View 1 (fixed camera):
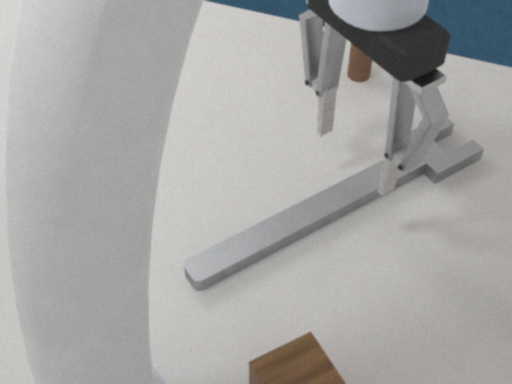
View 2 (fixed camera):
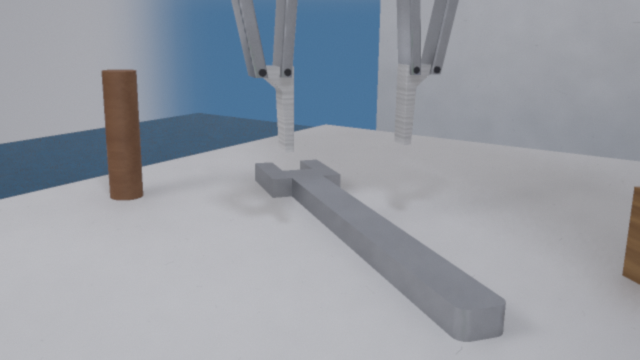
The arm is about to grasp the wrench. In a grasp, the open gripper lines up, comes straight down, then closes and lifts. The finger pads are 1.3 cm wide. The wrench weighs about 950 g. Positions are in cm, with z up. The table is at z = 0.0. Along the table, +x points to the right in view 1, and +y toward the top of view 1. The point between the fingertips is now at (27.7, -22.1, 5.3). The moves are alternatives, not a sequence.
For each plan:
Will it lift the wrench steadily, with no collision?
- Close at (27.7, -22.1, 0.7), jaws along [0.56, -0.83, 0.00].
Yes.
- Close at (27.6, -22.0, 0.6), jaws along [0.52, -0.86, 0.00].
Yes.
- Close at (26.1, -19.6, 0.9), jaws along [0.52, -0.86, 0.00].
No.
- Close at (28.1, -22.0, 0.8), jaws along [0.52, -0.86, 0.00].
Yes.
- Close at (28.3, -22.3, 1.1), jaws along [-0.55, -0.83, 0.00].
No.
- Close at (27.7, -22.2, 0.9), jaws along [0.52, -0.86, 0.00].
Yes.
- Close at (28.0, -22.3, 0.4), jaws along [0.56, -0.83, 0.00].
Yes.
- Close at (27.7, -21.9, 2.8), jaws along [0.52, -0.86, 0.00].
No.
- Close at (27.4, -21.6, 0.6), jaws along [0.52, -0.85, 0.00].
Yes.
